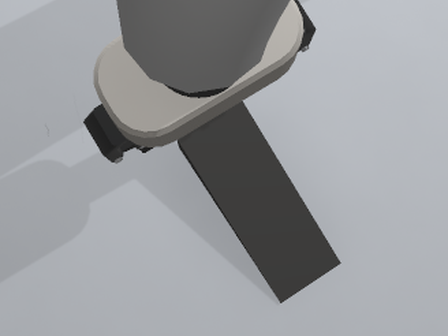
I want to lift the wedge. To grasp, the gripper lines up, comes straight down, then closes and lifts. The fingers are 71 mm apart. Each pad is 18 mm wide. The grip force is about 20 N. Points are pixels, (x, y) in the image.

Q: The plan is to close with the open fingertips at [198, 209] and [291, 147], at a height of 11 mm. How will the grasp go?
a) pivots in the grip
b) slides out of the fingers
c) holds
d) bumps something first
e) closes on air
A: c
